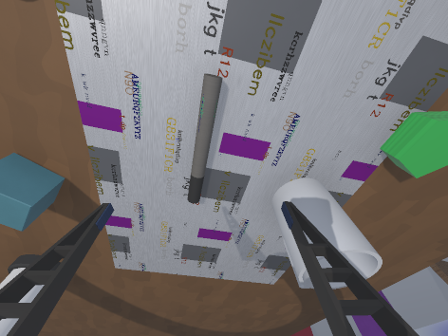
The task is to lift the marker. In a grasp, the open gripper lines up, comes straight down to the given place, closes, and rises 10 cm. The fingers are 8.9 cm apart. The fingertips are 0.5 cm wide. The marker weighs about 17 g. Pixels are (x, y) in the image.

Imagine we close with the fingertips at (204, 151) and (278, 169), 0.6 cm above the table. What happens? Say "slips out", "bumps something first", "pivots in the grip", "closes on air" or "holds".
bumps something first
